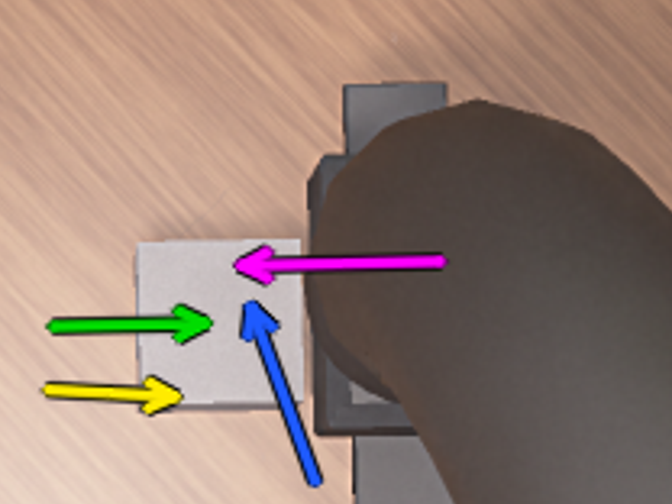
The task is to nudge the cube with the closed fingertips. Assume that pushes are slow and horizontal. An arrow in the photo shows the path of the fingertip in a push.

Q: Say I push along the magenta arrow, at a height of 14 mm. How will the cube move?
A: It slides, and turns counterclockwise by about 15° (seen from above).

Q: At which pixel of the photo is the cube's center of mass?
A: [217, 327]

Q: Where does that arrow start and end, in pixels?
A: From [440, 261] to [241, 265]
